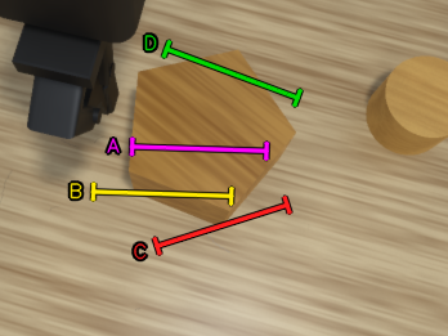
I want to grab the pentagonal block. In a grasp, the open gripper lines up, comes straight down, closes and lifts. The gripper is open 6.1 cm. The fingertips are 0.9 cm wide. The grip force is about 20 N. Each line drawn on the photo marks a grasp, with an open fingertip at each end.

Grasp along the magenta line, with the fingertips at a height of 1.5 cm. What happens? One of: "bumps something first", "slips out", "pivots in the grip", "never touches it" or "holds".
bumps something first
